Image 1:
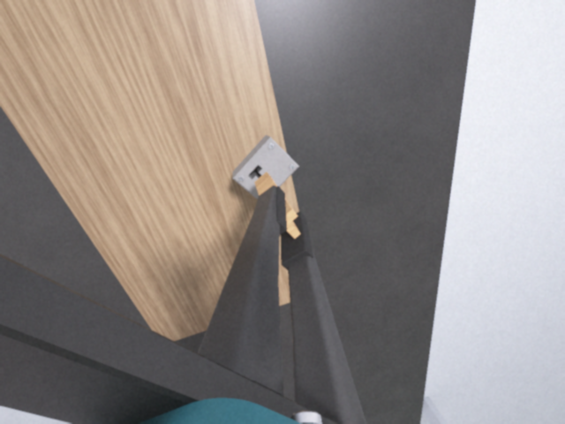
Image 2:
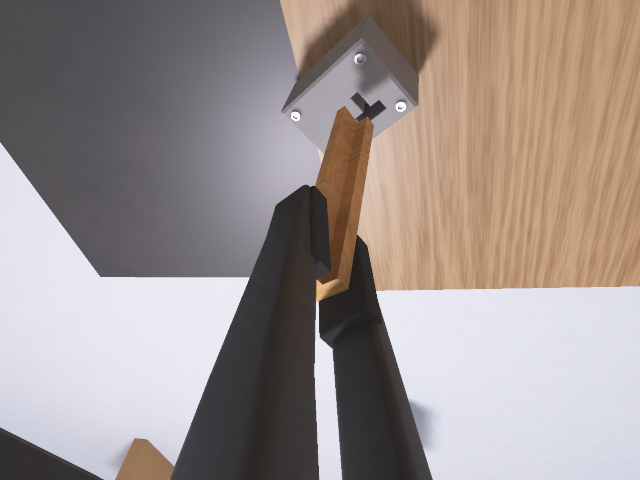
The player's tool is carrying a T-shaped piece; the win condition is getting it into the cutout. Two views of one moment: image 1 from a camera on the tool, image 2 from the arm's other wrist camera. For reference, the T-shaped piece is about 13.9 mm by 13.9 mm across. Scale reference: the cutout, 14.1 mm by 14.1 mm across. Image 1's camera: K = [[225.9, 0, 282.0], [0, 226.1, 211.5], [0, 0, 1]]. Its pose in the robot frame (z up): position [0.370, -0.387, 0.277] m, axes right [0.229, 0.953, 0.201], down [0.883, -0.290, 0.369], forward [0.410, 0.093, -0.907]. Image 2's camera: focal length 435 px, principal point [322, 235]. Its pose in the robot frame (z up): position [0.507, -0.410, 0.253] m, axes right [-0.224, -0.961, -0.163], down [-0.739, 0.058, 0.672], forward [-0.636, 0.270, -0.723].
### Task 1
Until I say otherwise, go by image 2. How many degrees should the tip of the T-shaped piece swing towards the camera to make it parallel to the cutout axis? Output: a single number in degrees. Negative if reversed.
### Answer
0.0
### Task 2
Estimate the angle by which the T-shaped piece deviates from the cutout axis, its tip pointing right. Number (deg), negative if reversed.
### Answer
0.0
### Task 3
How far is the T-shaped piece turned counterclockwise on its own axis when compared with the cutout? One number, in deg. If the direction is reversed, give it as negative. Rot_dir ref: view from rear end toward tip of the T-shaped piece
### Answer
-6.3
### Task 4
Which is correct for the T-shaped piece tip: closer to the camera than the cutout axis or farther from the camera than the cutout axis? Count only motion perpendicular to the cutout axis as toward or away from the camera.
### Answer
closer
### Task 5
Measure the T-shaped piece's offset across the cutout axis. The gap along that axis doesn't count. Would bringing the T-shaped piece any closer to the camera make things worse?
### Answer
Yes
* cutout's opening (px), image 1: [258, 175]
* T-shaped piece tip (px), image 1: [265, 182]
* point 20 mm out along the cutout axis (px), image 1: [261, 180]
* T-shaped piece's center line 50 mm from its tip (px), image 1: [275, 201]
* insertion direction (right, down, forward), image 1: [-0.20, -0.37, 0.91]
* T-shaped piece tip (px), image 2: [350, 121]
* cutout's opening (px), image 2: [364, 106]
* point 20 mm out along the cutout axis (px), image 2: [359, 128]
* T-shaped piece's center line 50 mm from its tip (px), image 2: [333, 193]
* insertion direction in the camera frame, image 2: [0.16, -0.67, 0.72]
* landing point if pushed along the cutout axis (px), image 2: [355, 101]
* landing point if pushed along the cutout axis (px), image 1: [263, 177]
